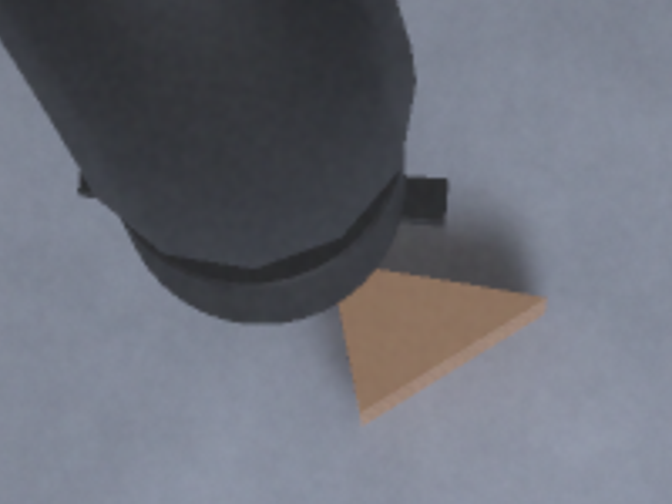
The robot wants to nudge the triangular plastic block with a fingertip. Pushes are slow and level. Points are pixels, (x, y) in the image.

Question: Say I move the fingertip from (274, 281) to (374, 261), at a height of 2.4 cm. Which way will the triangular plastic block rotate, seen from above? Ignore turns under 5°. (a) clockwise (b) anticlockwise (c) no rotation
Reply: a
